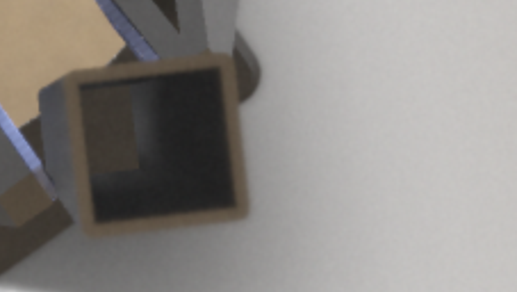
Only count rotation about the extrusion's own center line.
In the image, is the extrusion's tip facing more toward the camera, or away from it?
toward

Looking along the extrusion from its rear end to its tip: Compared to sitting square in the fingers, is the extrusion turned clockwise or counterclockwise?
counterclockwise

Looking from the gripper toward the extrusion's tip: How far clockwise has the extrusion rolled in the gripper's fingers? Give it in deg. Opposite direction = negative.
-29

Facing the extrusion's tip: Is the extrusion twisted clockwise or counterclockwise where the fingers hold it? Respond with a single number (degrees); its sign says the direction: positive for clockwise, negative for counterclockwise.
29

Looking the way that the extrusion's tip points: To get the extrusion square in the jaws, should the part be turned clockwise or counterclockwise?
clockwise
